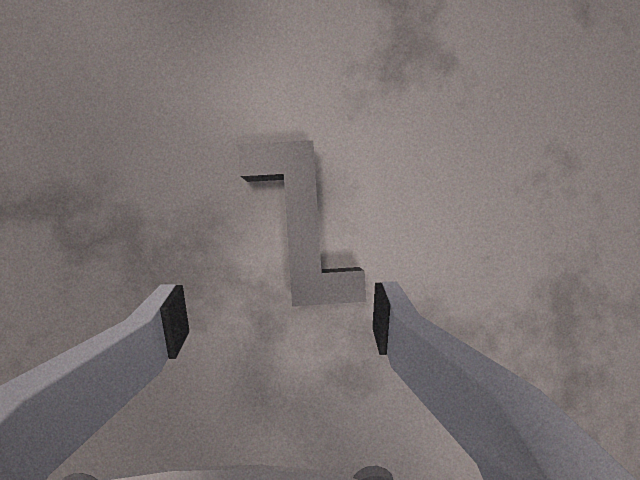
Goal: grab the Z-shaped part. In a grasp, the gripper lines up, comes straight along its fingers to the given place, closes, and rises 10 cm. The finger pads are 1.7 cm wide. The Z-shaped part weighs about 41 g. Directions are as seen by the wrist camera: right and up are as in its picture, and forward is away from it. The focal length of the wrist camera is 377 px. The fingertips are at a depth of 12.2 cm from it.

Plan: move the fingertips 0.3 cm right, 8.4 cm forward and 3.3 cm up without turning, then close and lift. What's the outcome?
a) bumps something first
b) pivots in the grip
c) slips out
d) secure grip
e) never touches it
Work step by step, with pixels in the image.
Open fingertips: [247, 219] and [357, 218]
Their height above the table: 1.1 cm
Way in: clear.
The fingers overlap it by 1.5 cm from their tips.
Width at the pads: 1.6 cm
Once gripped, the pads press on it head-on.
Weight: about 41 g
Center of mass: [303, 224]
The pads can hold that.
Answer: d

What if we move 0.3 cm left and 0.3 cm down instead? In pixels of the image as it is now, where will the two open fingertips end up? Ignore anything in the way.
[177, 317] and [364, 314]

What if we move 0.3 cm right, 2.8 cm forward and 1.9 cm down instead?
[219, 343] and [370, 340]

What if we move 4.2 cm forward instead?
[222, 290] and [360, 288]

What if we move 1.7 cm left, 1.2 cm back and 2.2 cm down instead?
[112, 391] and [321, 386]

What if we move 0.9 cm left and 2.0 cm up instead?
[159, 247] and [346, 245]

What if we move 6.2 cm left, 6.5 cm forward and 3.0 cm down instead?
[107, 344] and [229, 342]

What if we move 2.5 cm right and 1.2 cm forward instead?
[270, 302] and [439, 299]

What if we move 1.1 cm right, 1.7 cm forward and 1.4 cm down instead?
[233, 338] and [396, 335]
